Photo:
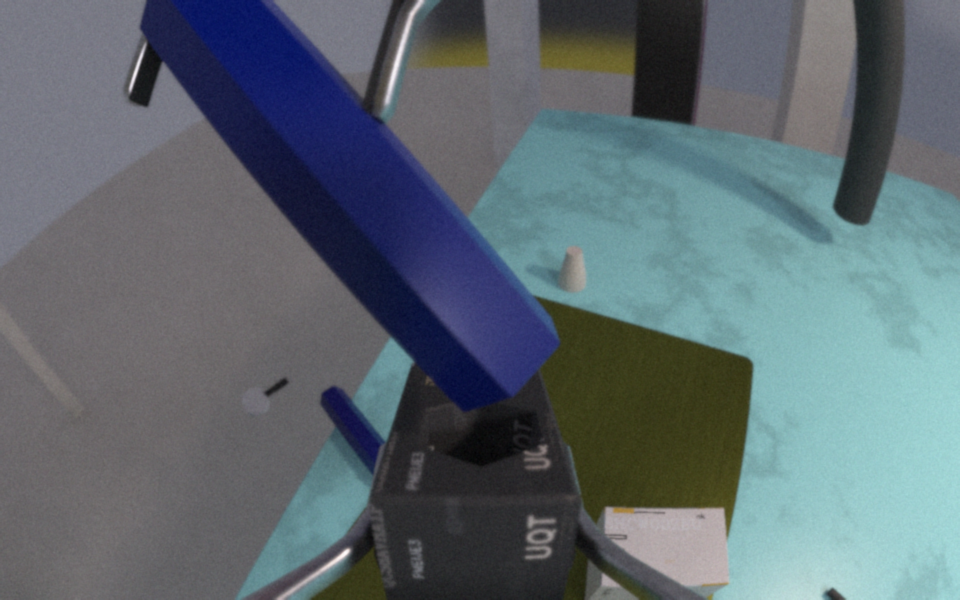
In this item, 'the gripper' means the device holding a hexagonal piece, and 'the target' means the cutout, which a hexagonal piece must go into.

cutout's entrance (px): [480, 426]
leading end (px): [510, 365]
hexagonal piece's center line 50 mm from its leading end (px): [310, 137]
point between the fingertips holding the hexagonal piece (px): [236, 106]
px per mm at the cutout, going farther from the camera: 2.9
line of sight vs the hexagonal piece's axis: 69°
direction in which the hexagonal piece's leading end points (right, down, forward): [0.64, 0.74, 0.19]
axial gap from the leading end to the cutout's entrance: 12 mm
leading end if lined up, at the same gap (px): [480, 366]
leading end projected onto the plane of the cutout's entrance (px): [508, 425]
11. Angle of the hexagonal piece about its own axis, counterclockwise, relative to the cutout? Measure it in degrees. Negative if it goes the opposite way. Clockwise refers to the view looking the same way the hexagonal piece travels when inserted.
-3
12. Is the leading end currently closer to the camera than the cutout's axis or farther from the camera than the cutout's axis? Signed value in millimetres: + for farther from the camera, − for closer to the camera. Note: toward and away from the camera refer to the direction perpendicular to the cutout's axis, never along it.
1
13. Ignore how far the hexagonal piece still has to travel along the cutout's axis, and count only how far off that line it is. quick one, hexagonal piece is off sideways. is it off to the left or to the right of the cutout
to the right
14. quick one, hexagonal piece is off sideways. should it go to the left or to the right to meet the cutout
to the left
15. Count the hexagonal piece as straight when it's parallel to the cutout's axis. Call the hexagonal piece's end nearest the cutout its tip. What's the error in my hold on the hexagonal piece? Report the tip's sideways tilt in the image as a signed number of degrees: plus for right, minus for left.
40°
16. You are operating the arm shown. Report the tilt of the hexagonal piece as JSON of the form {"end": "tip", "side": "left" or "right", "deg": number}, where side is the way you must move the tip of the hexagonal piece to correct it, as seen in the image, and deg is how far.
{"end": "tip", "side": "left", "deg": 40}
